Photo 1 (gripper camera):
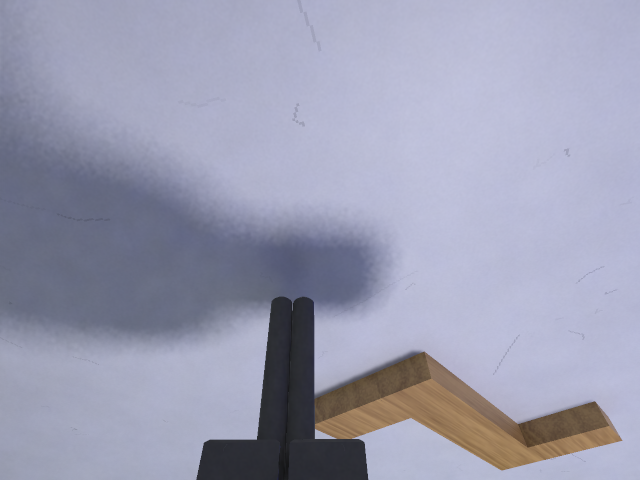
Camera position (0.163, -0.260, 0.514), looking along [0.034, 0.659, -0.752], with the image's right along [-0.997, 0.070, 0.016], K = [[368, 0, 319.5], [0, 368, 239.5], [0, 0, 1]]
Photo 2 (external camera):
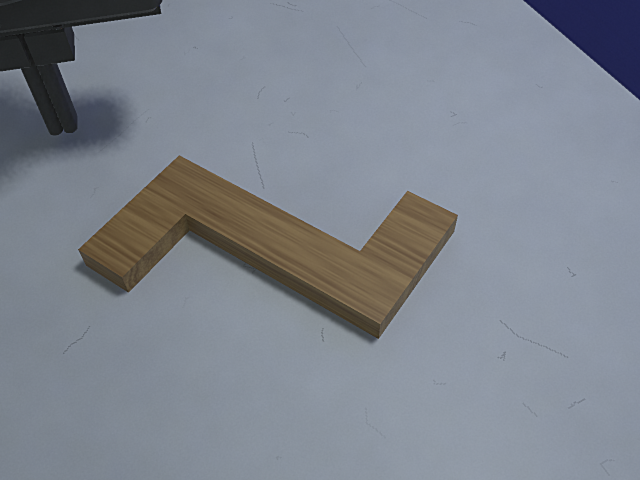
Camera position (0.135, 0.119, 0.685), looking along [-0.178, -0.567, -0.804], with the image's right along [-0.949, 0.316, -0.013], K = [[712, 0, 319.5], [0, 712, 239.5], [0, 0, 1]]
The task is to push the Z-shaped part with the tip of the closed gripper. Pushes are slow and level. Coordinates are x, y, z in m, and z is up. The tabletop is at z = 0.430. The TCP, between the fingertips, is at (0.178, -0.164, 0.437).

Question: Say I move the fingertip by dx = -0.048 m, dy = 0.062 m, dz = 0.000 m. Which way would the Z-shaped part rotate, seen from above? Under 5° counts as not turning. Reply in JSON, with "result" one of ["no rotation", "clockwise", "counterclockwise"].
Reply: {"result": "no rotation"}

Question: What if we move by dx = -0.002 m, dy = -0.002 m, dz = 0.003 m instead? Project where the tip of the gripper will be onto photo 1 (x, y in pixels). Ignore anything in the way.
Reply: (297, 311)

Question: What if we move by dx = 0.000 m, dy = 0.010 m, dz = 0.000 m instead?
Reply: (296, 326)

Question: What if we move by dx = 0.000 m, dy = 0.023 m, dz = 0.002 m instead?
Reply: (300, 352)
